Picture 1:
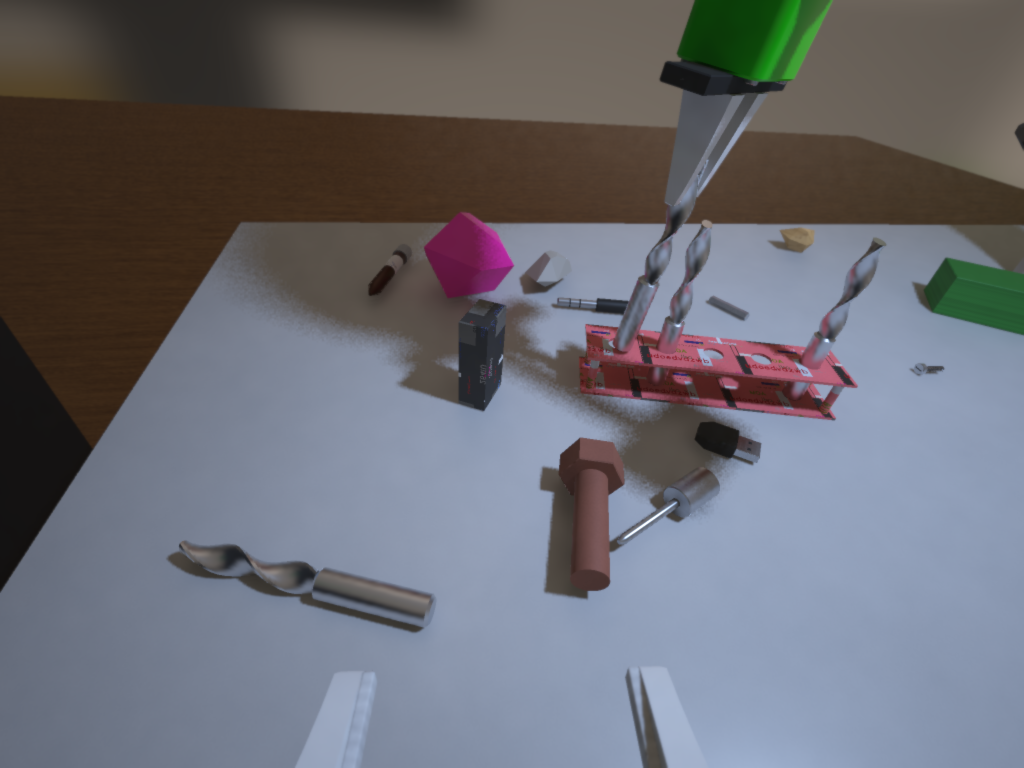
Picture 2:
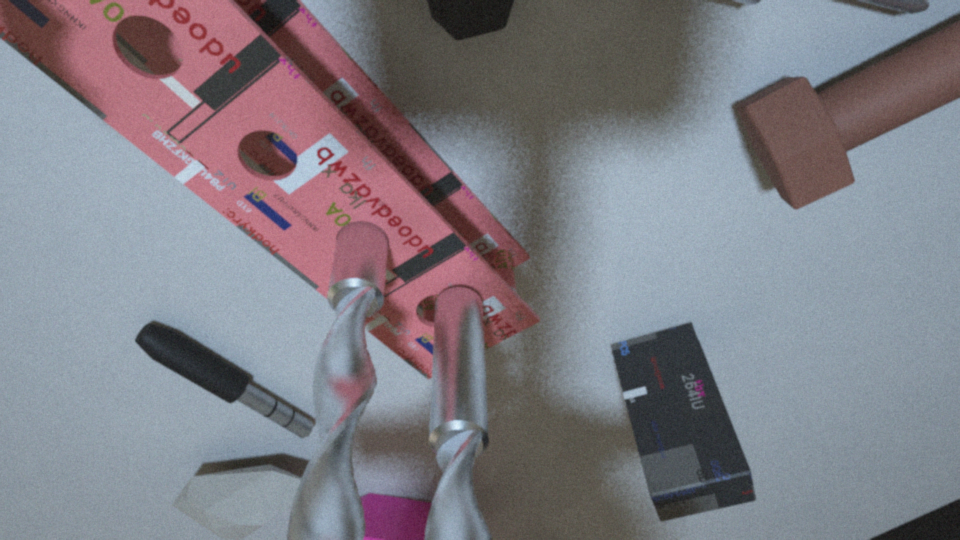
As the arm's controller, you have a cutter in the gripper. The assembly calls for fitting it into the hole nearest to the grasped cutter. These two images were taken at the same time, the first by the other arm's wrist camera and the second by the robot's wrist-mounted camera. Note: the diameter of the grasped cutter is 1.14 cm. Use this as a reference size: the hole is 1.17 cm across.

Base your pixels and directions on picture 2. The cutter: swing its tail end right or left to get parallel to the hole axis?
right

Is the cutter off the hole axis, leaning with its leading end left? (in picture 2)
no

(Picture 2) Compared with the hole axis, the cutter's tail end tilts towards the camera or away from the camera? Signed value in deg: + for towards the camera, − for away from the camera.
7

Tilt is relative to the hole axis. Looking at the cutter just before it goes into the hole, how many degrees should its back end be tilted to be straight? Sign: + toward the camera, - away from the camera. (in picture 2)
-7°

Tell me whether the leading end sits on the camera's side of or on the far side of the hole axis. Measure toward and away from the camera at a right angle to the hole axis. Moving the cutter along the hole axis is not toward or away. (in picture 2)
camera's side

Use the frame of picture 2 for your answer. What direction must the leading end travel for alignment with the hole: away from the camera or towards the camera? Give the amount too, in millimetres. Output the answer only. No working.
4.4 mm away

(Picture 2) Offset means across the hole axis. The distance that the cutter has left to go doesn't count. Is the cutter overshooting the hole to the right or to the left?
right

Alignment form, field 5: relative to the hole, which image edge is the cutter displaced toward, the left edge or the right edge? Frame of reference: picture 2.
Right edge

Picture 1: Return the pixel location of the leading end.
(621, 347)

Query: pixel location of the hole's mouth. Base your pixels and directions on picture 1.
(618, 343)

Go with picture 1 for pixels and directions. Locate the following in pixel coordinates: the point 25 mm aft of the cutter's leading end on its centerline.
(636, 310)

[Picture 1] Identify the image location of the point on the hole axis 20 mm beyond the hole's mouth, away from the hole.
(625, 313)

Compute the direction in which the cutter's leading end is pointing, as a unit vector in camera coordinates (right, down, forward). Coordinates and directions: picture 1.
[-0.18, 0.72, 0.67]

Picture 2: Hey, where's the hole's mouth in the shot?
(439, 311)

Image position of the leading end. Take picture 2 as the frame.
(458, 303)

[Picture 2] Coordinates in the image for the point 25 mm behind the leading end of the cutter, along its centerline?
(458, 375)

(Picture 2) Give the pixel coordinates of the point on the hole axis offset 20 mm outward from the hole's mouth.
(440, 374)

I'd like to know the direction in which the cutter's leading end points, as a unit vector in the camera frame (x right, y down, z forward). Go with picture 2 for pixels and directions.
[-0.02, -0.57, 0.82]

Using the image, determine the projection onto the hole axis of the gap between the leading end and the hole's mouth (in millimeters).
1.9

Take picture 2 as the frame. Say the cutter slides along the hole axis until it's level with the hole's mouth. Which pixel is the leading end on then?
(458, 298)

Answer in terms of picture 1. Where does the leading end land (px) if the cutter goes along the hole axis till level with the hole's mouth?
(620, 349)

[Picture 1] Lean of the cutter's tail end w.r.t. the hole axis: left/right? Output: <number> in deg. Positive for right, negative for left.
7

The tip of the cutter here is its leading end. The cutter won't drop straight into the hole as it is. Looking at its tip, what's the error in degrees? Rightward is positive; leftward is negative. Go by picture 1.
-7°

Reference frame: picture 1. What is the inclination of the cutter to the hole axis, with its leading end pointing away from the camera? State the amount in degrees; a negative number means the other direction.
1

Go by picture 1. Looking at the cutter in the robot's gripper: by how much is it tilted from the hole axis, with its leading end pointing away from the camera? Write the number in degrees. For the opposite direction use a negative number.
1
